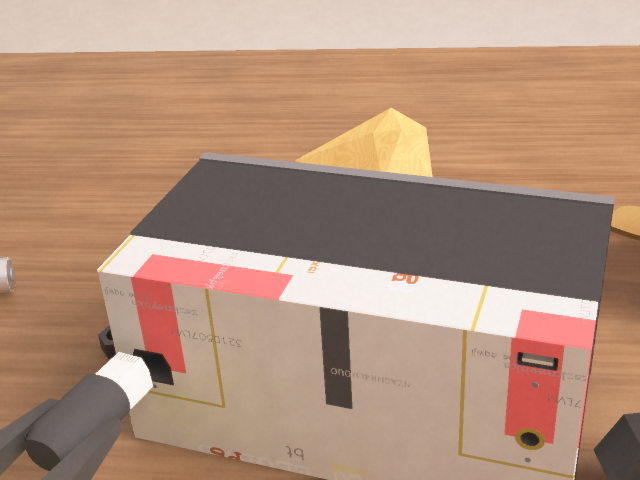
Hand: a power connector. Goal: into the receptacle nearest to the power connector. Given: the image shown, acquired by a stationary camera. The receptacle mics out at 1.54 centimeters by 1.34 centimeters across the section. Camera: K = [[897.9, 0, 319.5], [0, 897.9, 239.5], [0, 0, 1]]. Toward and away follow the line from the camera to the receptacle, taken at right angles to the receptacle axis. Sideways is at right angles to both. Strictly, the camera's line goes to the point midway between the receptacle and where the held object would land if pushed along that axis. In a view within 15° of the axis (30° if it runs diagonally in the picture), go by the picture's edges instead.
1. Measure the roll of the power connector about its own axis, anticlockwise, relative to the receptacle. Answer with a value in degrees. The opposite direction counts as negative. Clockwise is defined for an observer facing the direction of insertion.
+3.5
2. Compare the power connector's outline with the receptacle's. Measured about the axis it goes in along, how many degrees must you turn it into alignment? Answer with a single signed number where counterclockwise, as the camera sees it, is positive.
-3.5 degrees
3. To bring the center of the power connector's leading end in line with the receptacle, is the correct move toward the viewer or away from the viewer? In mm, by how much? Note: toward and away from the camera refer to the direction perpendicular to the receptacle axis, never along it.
Away, 2.1 mm
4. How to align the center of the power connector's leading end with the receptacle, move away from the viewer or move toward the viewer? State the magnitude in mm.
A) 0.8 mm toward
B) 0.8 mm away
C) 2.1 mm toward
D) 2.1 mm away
D
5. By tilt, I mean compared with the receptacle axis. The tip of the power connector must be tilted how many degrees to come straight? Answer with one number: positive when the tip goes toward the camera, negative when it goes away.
-5.4°
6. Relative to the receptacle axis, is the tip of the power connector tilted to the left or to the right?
Right
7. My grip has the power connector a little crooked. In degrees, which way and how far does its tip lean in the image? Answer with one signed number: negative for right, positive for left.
-7.0°
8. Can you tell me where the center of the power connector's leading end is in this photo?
[134, 368]
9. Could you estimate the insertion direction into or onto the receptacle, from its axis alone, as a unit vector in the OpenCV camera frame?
[0.32, -0.52, 0.79]
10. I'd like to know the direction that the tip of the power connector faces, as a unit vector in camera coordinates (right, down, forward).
[0.46, -0.50, 0.74]
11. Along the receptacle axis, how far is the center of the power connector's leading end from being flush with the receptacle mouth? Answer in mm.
7.2 mm
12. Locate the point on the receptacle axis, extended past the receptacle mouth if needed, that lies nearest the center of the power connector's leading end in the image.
[142, 378]
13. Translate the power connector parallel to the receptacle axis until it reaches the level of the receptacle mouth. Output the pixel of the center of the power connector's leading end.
[143, 356]
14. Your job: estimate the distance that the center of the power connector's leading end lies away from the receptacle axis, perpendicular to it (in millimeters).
5.3 mm
